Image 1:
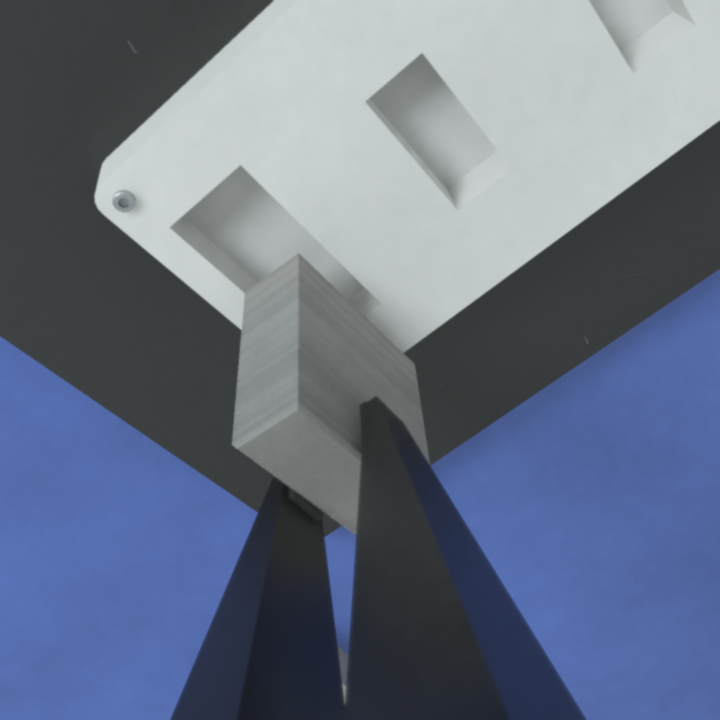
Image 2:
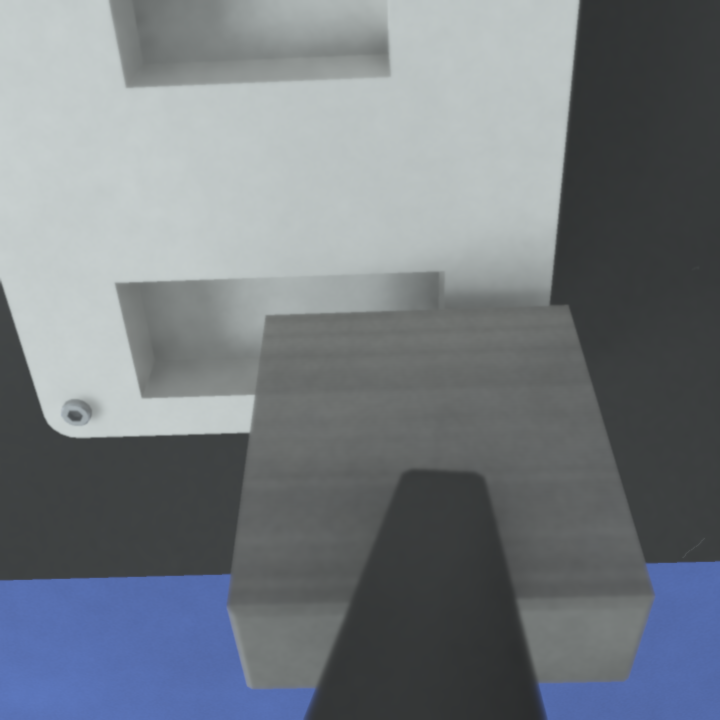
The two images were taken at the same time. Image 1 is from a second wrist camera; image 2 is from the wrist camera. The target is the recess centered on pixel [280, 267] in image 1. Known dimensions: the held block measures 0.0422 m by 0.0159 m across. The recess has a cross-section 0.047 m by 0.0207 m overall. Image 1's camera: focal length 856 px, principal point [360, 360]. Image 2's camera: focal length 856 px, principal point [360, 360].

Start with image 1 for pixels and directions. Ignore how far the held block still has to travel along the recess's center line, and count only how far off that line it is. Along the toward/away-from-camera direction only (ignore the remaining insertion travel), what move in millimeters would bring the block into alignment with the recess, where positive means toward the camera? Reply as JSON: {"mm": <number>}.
{"mm": 16.8}
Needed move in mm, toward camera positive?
16.8 mm
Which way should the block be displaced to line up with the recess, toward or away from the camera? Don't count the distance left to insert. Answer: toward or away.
toward
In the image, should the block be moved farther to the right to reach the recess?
No
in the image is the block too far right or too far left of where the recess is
too far right
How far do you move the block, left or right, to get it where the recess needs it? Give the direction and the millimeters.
9.4 mm left
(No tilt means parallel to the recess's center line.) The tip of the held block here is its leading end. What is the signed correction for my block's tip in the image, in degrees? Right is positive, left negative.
-6°
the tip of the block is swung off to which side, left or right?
right
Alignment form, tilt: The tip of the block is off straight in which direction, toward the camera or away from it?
The tip is off straight by 4° toward the camera.
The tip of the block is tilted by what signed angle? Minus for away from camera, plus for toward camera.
+4°
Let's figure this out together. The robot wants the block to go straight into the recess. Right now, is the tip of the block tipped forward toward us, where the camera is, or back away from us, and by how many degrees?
Forward toward us, 4 degrees.
